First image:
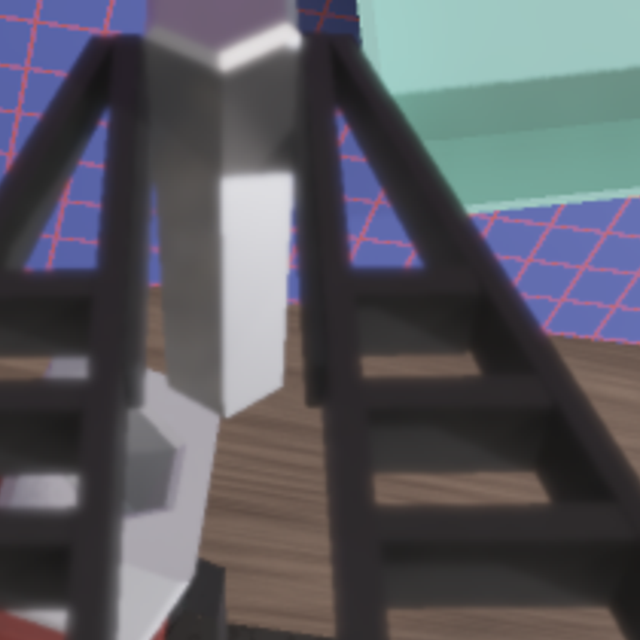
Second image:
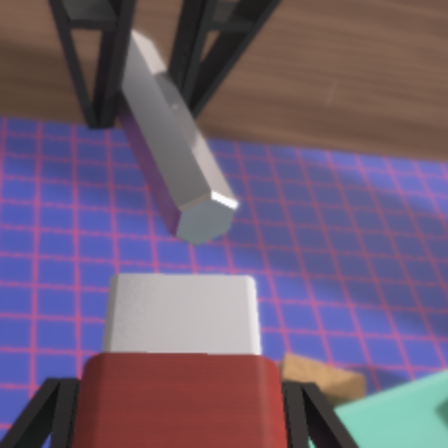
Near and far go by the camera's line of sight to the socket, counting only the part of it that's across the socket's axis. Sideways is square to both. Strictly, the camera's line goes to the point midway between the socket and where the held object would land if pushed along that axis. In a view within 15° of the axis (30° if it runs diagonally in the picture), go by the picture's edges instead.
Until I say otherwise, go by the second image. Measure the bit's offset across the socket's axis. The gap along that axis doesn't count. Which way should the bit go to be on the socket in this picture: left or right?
left
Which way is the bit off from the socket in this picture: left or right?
right
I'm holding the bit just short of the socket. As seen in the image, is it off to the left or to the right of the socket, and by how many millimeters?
To the right, 2.7 mm
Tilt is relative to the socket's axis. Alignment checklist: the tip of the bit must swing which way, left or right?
left
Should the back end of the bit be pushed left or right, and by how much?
Right, 19°
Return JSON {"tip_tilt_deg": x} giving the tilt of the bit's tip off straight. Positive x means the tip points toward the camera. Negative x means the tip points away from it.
{"tip_tilt_deg": -9}
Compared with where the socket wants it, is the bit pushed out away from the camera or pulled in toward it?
Pulled in
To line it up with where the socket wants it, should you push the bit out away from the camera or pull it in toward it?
Push out
